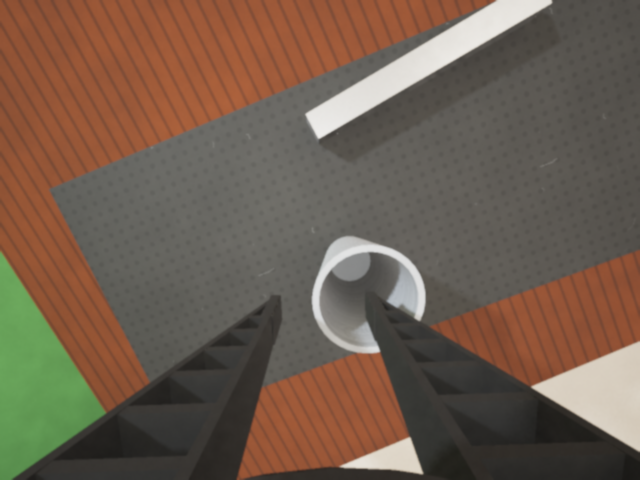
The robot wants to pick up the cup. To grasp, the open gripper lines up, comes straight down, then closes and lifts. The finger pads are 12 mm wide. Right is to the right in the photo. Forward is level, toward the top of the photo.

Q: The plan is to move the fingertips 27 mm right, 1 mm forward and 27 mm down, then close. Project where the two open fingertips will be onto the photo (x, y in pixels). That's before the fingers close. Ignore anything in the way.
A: (328, 289) and (399, 287)

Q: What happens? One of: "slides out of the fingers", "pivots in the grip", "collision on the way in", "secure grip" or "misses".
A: collision on the way in
